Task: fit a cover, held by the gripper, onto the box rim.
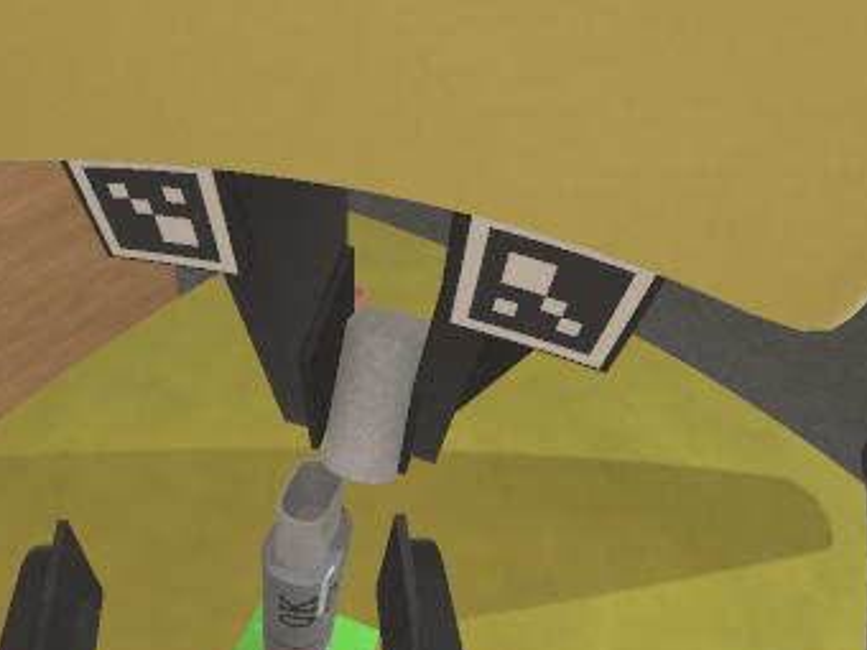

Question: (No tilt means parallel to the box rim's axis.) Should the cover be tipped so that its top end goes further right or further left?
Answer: left
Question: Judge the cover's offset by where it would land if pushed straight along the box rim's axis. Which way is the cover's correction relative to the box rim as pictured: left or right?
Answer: Left
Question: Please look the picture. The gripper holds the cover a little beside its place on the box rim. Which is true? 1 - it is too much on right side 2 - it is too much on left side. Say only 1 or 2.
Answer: 1
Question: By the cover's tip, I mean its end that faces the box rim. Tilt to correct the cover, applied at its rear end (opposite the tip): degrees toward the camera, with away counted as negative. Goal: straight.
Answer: 21°
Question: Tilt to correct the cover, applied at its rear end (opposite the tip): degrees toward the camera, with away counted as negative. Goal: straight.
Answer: 21°
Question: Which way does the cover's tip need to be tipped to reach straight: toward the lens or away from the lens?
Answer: Away from the lens, by 21°.
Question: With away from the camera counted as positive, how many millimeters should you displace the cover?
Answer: -2.0 mm
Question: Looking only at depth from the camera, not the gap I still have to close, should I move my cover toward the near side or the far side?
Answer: Toward the near side.
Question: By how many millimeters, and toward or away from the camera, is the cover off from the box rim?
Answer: 2.0 mm away from the camera.
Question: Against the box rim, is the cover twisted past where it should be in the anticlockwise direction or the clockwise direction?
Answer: anticlockwise
